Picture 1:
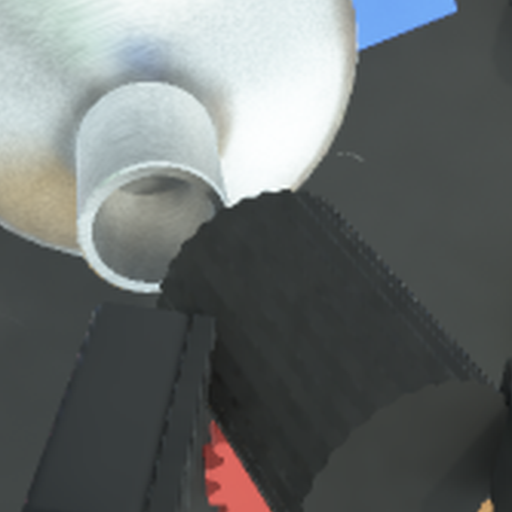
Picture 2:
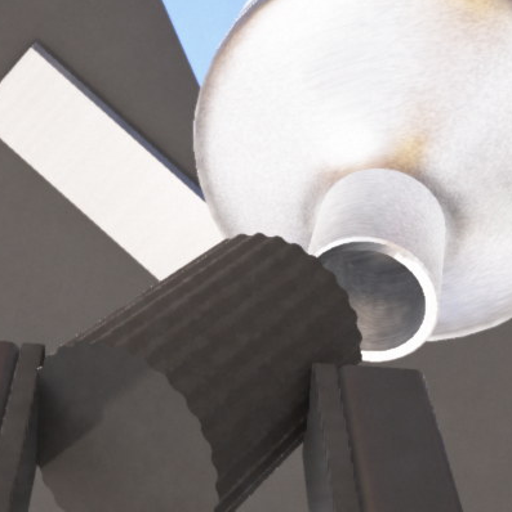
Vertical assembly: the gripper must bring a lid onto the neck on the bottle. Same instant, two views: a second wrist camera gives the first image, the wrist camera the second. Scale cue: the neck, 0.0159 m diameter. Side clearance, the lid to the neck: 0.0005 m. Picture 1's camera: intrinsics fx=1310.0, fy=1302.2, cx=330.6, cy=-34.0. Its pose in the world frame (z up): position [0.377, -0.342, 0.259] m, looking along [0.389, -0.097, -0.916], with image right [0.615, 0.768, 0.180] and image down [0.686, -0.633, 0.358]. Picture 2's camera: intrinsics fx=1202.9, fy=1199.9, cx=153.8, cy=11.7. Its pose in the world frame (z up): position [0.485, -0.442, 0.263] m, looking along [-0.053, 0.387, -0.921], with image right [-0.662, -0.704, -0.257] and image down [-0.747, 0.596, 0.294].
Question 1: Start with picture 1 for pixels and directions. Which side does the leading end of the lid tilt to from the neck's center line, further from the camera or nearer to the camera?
Nearer
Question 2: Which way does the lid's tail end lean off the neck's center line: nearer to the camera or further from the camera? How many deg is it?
Further, 8 degrees
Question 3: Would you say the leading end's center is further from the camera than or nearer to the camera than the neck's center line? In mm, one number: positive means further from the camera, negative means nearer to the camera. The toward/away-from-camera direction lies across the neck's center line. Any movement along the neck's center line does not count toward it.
2.3
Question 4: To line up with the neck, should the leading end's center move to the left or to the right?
Left
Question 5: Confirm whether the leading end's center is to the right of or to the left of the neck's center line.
Right
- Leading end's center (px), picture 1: (255, 279)
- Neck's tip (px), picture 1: (155, 230)
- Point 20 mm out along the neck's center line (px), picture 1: (168, 350)
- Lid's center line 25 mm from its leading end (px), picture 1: (386, 452)
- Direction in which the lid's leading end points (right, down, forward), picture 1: [-0.49, -0.40, 0.77]
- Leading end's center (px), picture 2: (272, 326)
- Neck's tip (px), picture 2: (367, 301)
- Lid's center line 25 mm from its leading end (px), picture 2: (140, 433)
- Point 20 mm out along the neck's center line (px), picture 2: (348, 406)
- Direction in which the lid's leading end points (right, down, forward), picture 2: [0.56, -0.19, 0.81]
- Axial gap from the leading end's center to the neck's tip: 8.7 mm
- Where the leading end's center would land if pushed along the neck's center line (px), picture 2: (285, 285)
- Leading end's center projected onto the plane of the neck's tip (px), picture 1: (244, 232)
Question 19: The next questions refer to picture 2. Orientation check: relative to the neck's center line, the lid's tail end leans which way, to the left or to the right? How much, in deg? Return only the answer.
Left, 20 degrees
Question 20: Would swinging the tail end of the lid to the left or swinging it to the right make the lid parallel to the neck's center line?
Right
